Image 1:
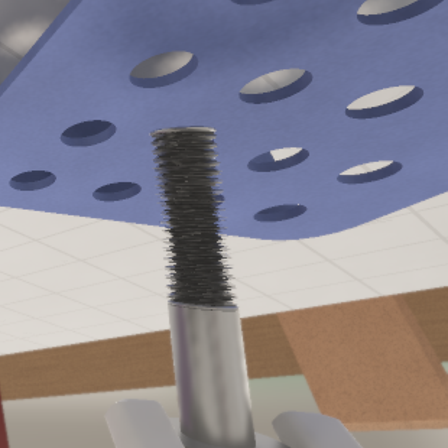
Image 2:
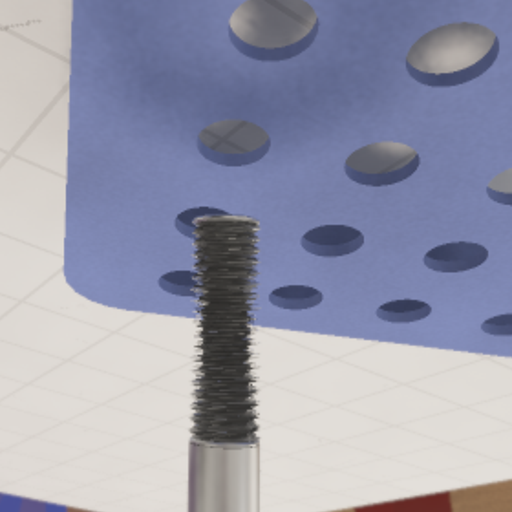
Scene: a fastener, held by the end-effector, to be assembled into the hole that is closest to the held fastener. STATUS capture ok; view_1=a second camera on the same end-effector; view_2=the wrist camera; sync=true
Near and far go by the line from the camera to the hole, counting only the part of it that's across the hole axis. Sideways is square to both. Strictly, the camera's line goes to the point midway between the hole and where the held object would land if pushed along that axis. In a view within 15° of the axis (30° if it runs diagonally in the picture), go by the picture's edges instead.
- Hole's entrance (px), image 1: (162, 70)
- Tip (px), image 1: (181, 130)
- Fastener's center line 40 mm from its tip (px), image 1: (216, 427)
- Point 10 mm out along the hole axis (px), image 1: (186, 123)
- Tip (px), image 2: (226, 219)
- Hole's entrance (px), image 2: (233, 144)
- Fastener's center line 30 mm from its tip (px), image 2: (223, 495)
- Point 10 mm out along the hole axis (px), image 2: (231, 211)
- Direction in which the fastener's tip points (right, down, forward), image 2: [0.03, -0.98, 0.18]
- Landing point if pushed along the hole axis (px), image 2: (228, 146)
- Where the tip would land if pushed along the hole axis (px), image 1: (157, 72)
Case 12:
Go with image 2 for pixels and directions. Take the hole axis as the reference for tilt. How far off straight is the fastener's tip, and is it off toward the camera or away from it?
24.1°, toward the camera
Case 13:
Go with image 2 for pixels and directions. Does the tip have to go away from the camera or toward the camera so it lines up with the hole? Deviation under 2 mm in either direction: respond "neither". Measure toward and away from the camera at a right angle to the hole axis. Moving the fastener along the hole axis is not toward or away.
neither
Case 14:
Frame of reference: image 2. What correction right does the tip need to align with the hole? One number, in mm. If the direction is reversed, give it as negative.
1
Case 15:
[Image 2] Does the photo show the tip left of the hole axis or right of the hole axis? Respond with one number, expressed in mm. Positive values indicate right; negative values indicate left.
-1
